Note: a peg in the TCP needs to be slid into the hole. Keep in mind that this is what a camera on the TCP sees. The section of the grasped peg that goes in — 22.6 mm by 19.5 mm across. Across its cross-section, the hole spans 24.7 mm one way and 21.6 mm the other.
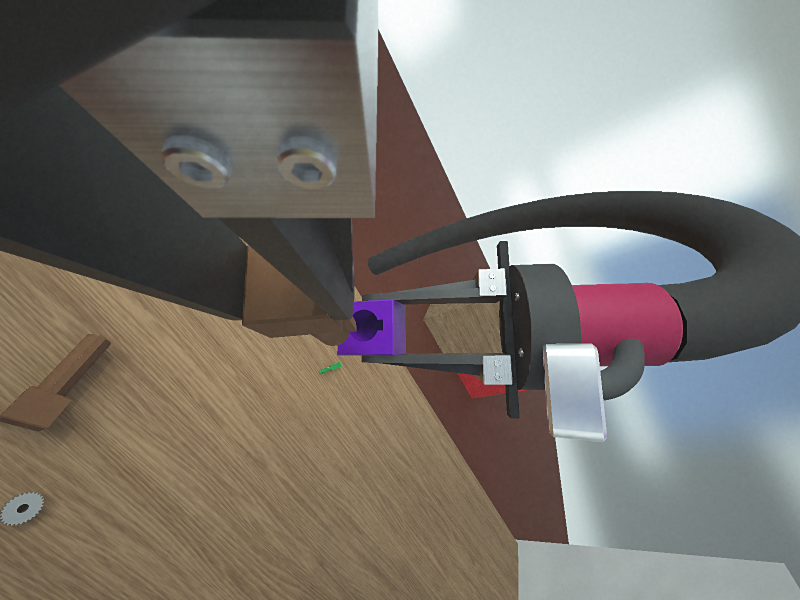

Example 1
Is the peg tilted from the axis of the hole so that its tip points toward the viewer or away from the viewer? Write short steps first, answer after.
Tip at (333, 328)
50 mm back along its center line: (310, 304)
If it were straight, that would be at (277, 323)
The difference has a component of 26.3 px toward the viewer
At about 2.12 px/mm, that's 26.3 / 2.12 = 12.4 mm
Its tail end leans asin(12.4 / 50) = 14° that way, so its tip points away from the viewer
Final answer: Away
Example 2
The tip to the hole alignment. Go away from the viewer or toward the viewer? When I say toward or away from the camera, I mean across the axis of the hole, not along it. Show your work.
Tip at (333, 328), hole at (363, 325)
Gap along the axis ≈ 32.2 mm
Pushed straight in, it lands at (355, 330)
Its miss has a component of 6.7 px away from the viewer
Scale that way ≈ 1.39 px/mm
Offset = 6.7 / 1.39 = 4.8 mm
Final answer: Toward
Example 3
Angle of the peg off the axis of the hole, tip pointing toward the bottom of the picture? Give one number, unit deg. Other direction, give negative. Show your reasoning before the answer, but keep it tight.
Tip at (333, 328)
50 mm back along its center line: (310, 304)
If it were straight, that would be at (277, 323)
The difference has a component of 22.8 px toward the top of the picture
At about 2.44 px/mm, that's 22.8 / 2.44 = 9.3 mm
Its tail end leans asin(9.3 / 50) = 11° that way, so its tip points toward the bottom of the picture
Final answer: 11
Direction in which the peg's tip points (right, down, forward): [-0.02, 0.30, 0.95]
